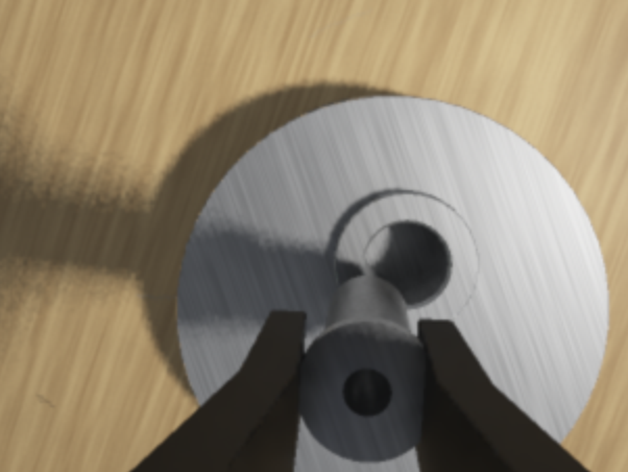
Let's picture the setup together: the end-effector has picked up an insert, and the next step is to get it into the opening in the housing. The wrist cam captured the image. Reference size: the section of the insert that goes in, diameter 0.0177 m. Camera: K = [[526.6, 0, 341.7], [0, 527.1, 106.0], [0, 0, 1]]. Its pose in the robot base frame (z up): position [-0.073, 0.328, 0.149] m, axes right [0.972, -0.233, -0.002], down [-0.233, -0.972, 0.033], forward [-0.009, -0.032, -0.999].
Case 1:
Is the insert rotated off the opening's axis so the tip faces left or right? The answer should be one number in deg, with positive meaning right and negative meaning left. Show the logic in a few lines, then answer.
Tip at x=367, y=315
30 mm back along its center line: x=367, y=391
If it were straight, that would be at x=376, y=392
The difference has a component of 8.5 px left
At about 6.0 px/mm, that's 8.5 / 6.0 = 1.4 mm
Its rear end leans asin(1.4 / 30) = 3° that way, so its tip points right
So: 3

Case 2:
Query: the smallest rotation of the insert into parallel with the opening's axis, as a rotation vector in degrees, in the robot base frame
[1, 3, 0]

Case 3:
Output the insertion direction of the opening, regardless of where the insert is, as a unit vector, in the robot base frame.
[0.00, 0.00, -1.00]

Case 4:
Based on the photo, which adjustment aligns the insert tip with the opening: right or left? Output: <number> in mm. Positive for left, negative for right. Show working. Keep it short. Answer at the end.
Tip at x=367, y=315, opening at x=406, y=264
Gap along the axis ≈ 8.0 mm
Pushed straight in, it lands at x=366, y=300
Its miss has a component of 47.6 px left
Scale that way ≈ 4.2 px/mm
Offset = 47.6 / 4.2 = 11.3 mm
So: -11.3

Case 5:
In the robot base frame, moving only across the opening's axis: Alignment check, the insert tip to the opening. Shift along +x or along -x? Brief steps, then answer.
Move right ≈ 11.3 mm, along [1.00, -0.01, 0.00]
Move to the far side ≈ -6.3 mm, along [-0.01, -1.00, 0.00]
x: 11.3 × 1.0 + -6.3 × -0.01 = 11.4 mm
So: +x

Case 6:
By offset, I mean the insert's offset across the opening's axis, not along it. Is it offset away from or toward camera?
Away
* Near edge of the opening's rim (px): x=397, y=224
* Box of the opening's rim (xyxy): [364, 223, 448, 306]
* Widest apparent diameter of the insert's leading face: 79 px
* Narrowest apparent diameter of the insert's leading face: 77 px
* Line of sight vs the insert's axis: 23°
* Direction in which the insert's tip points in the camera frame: [0.05, -0.03, 1.00]
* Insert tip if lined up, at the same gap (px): x=411, y=276
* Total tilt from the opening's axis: 3°
